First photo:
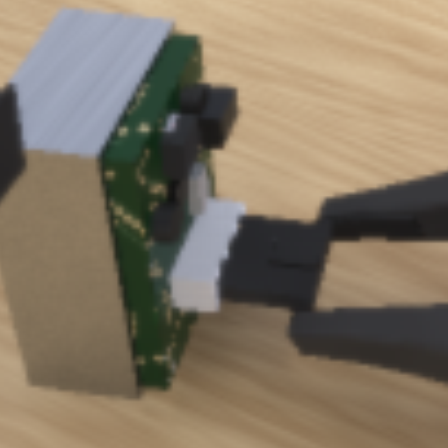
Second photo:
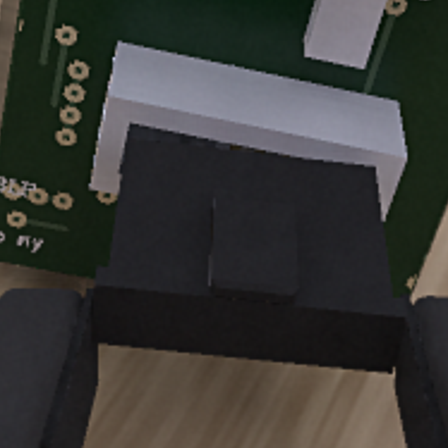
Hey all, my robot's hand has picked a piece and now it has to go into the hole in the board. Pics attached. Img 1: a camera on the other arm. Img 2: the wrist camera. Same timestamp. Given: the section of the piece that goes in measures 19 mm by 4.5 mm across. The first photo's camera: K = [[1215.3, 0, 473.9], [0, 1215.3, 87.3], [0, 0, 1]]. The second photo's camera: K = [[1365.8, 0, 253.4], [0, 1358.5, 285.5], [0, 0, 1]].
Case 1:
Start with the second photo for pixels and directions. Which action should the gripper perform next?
Roll the piece 6 degrees clockwise, as seen from its rear end. Then push it straight in.
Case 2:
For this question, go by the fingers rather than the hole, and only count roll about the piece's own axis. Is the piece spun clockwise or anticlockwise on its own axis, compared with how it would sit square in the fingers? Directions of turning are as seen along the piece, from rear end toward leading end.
Clockwise
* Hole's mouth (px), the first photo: (230, 256)
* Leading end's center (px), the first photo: (231, 256)
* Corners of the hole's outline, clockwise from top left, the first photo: (242, 215), (244, 232), (217, 299), (216, 282)
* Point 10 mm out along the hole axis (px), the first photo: (279, 262)
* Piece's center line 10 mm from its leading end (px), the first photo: (280, 262)
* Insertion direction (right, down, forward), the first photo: [-0.99, -0.11, 0.06]
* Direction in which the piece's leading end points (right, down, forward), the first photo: [-0.99, -0.11, 0.06]
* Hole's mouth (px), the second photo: (247, 173)
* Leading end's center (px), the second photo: (247, 174)
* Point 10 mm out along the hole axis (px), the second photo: (246, 250)
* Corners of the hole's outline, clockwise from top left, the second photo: (129, 122), (376, 173), (358, 221), (118, 173)
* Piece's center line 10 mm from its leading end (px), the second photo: (247, 251)
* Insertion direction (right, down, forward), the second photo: [0.00, -0.62, 0.79]
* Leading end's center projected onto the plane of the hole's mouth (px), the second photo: (247, 173)
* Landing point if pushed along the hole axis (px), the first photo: (230, 256)
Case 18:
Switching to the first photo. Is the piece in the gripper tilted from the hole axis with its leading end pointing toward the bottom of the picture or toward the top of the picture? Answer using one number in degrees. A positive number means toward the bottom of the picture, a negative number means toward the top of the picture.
0
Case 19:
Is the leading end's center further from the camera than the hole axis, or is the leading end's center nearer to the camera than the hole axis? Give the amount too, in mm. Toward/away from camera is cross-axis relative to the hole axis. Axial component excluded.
0.0 mm
